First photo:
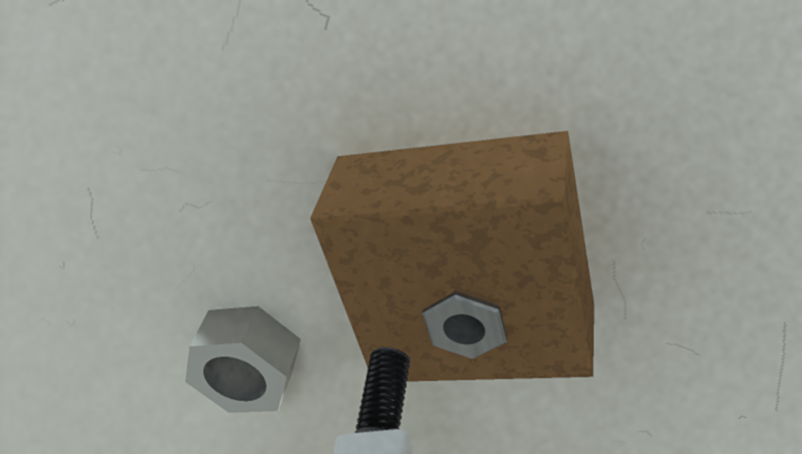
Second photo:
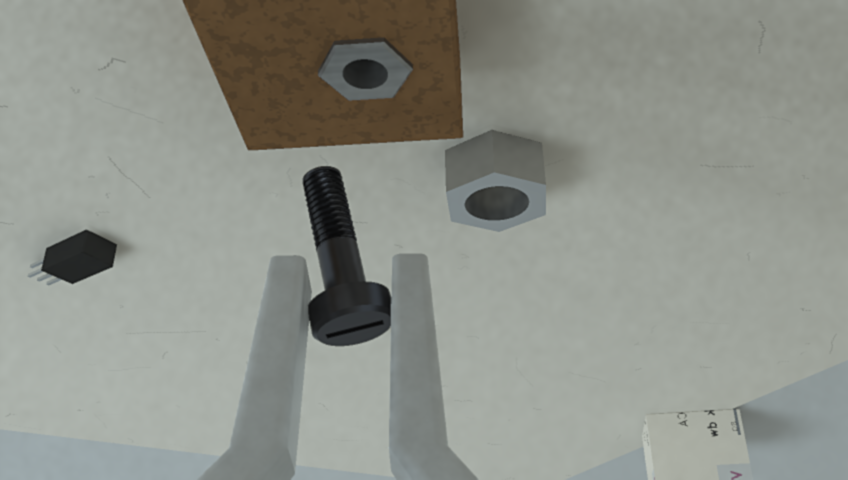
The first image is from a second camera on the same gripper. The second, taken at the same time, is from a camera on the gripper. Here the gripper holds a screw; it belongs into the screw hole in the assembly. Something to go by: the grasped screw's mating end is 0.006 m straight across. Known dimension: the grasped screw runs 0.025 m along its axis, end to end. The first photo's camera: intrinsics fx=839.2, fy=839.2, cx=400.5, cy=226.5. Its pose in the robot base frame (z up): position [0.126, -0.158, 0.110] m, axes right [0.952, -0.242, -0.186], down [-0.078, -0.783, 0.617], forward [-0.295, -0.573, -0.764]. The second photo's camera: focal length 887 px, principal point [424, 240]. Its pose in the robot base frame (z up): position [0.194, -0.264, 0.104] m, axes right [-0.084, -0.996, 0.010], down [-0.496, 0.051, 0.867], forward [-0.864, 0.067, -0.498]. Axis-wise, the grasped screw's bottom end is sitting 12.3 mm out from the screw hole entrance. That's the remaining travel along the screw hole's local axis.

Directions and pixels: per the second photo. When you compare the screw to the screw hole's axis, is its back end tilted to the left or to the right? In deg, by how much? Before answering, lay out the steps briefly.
Tip at [321, 176]
20 mm back along its center line: [347, 296]
If it were straight, that would be at [314, 300]
The difference has a component of 33.0 px to the right
At about 7.44 px/mm, that's 33.0 / 7.44 = 4.4 mm
Its back end leans asin(4.4 / 20) = 13° that way, so its tip points to the left
So: right, 13°
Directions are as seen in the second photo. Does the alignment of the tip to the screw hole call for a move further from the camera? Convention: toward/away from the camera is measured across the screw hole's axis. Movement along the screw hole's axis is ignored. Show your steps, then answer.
The second photo: tip at [321, 176], screw hole at [365, 74]
The first photo: tip at [390, 357], screw hole at [464, 329]
Let g be the gap along the axis, d the offset away from the second photo's camera, and s the offset to the right in the second photo
s ≈ -5.7 mm
In the second photo it looks 15.0 mm out along the axis: 0.76 g + 0.65 d + 0.02 s = 15.0
In the first photo it looks -9.5 mm across the axis (right is positive): -0.99 d + 0.14 s = -9.5
Solving: g = 12.4 mm, d = 8.8 mm
So: no
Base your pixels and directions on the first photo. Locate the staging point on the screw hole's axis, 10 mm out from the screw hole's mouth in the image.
[455, 378]
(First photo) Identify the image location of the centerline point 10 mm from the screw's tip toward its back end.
[378, 421]
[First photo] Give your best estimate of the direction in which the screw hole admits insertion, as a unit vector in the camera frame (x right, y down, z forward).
[0.19, -0.62, 0.76]
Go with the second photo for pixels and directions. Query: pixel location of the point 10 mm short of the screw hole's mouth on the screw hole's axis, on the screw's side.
[363, 129]
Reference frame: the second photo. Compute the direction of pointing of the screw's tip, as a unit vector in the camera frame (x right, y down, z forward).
[-0.23, -0.84, 0.48]
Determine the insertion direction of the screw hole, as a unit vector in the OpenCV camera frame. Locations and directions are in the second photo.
[-0.01, -0.87, 0.50]
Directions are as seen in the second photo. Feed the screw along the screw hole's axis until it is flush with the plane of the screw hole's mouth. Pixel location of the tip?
[325, 110]
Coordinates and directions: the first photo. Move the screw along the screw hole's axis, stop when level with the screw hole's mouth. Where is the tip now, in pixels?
[406, 298]
